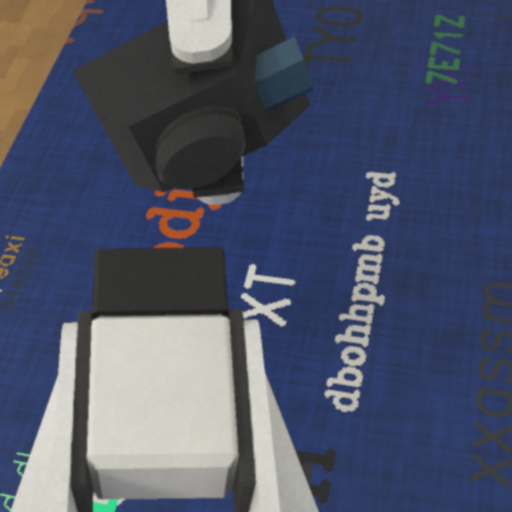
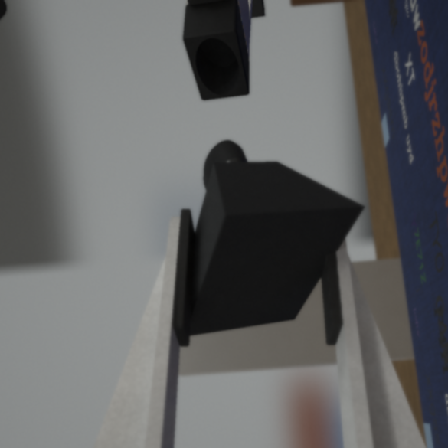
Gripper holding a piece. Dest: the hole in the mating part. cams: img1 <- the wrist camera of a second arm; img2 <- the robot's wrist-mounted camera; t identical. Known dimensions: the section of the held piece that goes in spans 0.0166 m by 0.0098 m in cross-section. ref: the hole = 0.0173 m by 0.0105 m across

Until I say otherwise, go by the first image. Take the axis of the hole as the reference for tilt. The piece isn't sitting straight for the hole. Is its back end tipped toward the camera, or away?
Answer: Away

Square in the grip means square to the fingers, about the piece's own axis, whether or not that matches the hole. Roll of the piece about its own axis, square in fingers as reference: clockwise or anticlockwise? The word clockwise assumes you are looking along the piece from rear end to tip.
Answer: clockwise

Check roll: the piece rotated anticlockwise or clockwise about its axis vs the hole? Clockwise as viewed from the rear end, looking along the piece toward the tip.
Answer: clockwise

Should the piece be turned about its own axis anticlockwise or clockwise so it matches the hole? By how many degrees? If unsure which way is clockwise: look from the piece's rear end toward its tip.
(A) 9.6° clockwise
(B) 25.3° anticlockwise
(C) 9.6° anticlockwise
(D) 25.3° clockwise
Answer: B
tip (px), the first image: (201, 163)
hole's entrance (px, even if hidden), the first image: (159, 273)
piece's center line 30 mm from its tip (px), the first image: (193, 95)
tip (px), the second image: (220, 162)
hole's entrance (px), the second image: (217, 68)
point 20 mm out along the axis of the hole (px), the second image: (215, 128)
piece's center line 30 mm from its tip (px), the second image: (260, 262)
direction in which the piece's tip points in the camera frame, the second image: [-0.31, -0.81, 0.50]
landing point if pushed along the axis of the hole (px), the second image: (223, 92)
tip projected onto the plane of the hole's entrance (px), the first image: (206, 271)

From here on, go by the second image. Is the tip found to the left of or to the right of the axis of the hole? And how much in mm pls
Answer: right, 1.5 mm

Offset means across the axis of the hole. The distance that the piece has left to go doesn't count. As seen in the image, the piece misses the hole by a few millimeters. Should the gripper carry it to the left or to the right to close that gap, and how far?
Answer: To the left, 1.5 mm
